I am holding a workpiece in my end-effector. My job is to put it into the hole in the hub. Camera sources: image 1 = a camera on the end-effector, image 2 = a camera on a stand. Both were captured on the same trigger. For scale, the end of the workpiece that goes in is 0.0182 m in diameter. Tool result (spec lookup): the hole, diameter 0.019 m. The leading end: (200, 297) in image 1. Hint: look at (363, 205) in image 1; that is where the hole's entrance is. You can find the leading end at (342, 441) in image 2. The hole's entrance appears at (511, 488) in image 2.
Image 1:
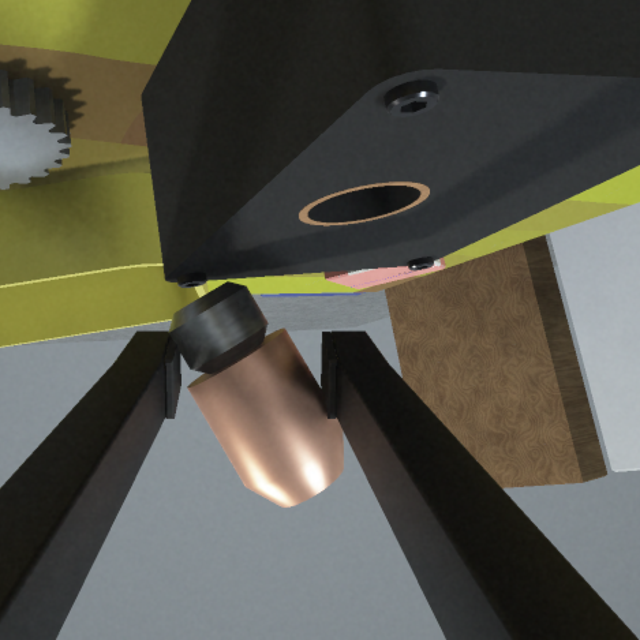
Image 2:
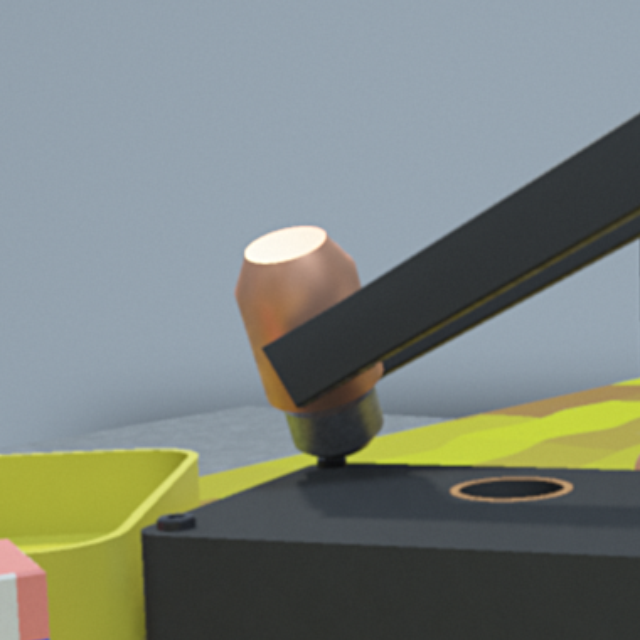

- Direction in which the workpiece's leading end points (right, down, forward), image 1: [-0.51, -0.86, 0.05]
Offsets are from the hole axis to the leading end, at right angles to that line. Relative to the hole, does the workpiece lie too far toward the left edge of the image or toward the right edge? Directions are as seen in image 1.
It lies too far toward the left edge.
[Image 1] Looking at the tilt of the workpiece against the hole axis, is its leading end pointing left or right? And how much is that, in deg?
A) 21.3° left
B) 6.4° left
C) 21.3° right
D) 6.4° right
A
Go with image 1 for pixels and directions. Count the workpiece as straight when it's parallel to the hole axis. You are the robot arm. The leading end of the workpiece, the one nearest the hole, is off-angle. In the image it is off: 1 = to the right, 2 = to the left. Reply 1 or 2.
2
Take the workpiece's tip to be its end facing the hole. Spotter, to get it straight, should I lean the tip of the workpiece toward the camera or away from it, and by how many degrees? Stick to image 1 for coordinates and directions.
Away from the camera, 12.6°
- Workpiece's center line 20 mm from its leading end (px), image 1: (251, 383)
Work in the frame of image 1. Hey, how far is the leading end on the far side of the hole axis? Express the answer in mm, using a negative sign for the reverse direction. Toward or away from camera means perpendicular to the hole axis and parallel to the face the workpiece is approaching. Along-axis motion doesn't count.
30
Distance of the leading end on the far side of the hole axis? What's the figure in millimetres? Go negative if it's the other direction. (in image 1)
30
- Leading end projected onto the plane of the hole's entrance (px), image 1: (197, 272)
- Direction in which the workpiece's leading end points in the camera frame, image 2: [0.16, 0.87, 0.46]
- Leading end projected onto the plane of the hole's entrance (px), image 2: (343, 467)
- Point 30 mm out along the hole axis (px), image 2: (507, 321)
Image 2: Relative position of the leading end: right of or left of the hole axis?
Left
